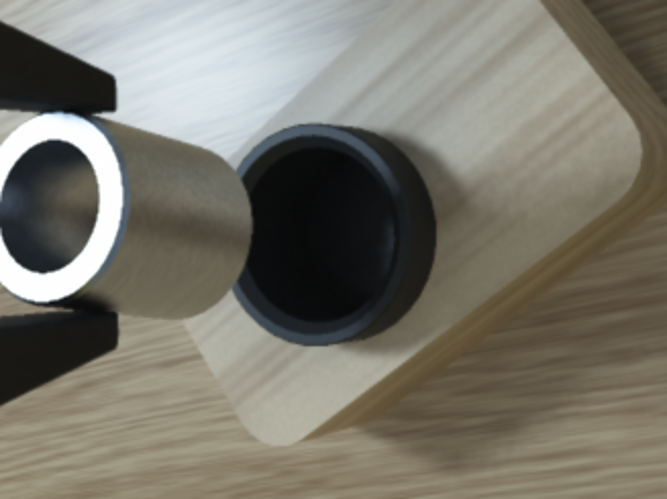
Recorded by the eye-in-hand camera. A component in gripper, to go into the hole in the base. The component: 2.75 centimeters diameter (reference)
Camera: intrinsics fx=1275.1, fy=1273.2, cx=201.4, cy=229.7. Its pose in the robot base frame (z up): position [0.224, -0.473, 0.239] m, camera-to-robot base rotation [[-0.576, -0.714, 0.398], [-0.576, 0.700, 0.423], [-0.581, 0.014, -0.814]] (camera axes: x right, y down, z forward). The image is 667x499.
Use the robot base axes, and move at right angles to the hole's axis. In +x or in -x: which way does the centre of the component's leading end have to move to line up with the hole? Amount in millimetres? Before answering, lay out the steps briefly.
Move down in the image ≈ 1.1 mm, along [-0.73, 0.68, 0.00]
Move away from the camera ≈ -6.3 mm, along [0.68, 0.73, 0.00]
x: 1.1 × -0.73 + -6.3 × 0.68 = -5.1 mm
So: -x, 5.1 mm
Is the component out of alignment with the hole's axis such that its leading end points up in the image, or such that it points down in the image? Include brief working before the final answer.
Leading end at [177, 232]
30 mm back along its center line: [48, 206]
If it were straight, that would be at [46, 235]
The difference has a component of 29.0 px up in the image
At about 7.31 px/mm, that's 29.0 / 7.31 = 4.0 mm
Its back end leans asin(4.0 / 30) = 8° that way, so its leading end points down in the image
So: down
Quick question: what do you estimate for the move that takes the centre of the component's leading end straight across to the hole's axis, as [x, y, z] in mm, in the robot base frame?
[-5.1, -3.9, 0.0]
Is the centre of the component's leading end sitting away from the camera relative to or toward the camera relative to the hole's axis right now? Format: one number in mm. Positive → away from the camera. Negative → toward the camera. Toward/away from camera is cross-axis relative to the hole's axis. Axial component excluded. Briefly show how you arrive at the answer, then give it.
Leading end at [177, 232], hole at [309, 235]
Gap along the axis ≈ 29.3 mm
Pushed straight in, it lands at [277, 229]
Its miss has a component of 31.2 px away from the camera
Scale that way ≈ 4.95 px/mm
Offset = 31.2 / 4.95 = 6.3 mm
So: +6.3
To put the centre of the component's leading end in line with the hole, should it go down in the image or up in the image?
down
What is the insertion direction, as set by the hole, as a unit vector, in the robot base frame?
[0.00, 0.00, -1.00]
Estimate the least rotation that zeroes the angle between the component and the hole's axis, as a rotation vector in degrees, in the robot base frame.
[-5, -5, 0]
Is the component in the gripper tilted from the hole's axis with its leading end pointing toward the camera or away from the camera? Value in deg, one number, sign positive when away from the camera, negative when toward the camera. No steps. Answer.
0
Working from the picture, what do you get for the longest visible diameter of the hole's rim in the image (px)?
177 px
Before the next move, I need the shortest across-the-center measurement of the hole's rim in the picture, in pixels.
152 px
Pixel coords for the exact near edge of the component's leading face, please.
[251, 229]
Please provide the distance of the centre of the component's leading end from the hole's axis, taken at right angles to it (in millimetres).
6.4 mm
